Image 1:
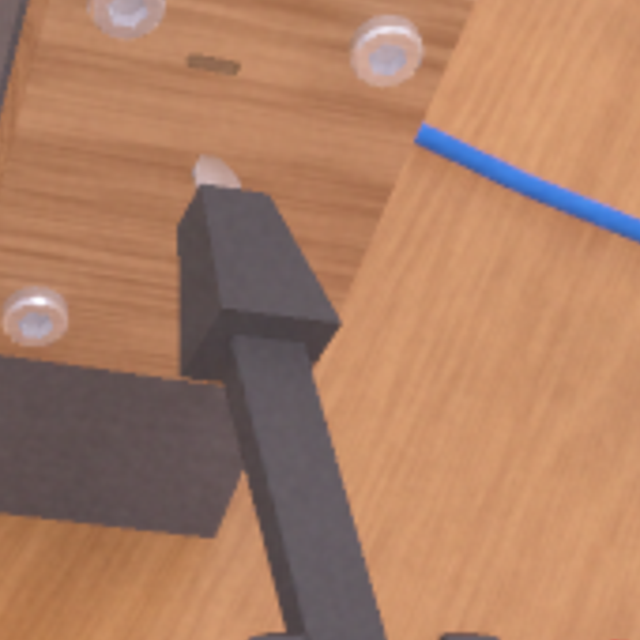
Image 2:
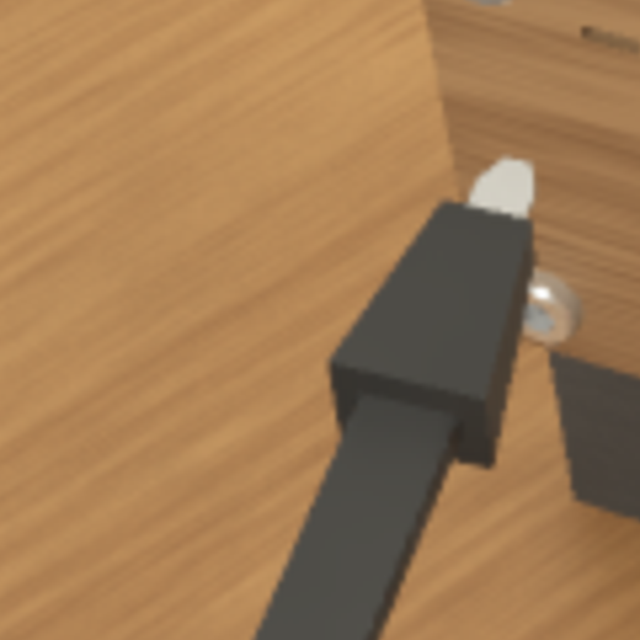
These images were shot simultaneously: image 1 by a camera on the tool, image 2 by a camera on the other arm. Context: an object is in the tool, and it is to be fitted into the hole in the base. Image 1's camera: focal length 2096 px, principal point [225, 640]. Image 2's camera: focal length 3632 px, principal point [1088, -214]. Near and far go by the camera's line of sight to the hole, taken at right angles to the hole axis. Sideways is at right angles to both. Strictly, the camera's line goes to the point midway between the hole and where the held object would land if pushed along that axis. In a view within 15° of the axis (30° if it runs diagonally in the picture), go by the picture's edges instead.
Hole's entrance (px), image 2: [612, 40]
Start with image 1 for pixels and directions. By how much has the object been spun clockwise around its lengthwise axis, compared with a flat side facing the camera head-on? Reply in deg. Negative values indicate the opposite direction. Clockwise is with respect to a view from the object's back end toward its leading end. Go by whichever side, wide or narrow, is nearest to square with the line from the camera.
34
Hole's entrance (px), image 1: [212, 64]
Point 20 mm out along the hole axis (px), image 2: [456, 269]
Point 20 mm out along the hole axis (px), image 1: [239, 236]
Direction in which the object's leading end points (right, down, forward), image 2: [0.23, -0.72, 0.66]
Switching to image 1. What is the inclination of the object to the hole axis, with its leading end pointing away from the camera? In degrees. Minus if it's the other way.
-8
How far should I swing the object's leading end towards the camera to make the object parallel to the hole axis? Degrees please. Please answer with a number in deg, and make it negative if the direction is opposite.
-8
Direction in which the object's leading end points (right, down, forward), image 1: [-0.20, -0.84, 0.50]
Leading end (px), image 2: [518, 162]
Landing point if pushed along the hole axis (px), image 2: [598, 45]
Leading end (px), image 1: [209, 157]
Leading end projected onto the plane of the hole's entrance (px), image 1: [196, 70]
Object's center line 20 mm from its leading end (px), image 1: [265, 368]
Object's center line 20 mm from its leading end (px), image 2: [401, 439]
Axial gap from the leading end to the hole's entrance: 10.6 mm
